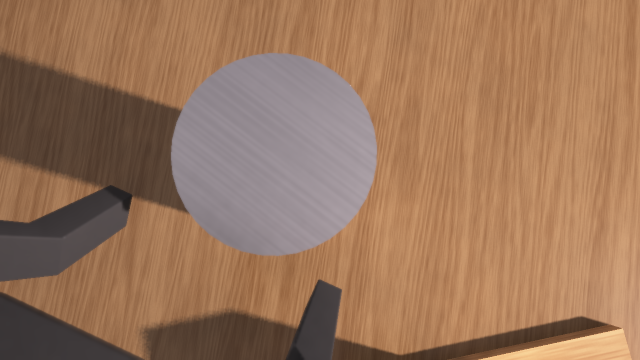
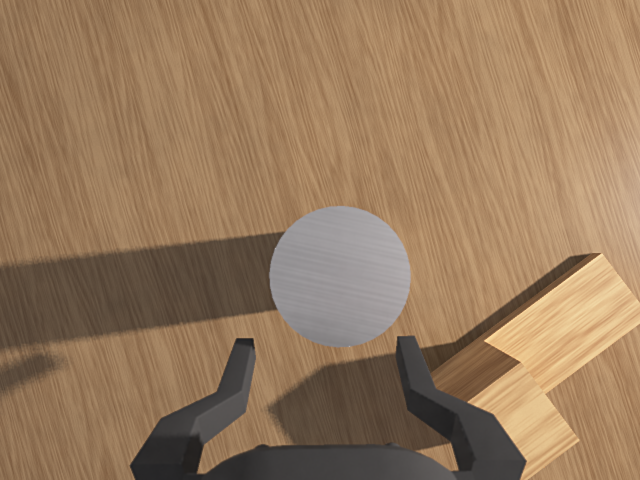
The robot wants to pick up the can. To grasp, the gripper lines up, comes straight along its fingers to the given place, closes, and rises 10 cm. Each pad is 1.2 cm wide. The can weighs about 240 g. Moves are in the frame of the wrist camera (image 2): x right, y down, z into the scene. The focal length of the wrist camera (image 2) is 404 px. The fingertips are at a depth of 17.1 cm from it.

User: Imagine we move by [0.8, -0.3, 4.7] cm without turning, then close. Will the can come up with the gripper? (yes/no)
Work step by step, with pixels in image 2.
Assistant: Open fingertips: [283, 319] and [394, 317]
Their height above the table: 6.6 cm
Way in: clear.
The fingers overlap it by 0.8 cm from their tips.
They meet a corner or a slope.
That's too steep for friction to hold.
Answer: no

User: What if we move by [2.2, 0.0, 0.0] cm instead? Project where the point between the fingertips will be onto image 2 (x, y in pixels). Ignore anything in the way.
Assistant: [376, 347]

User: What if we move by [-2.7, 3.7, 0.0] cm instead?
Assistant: [262, 434]
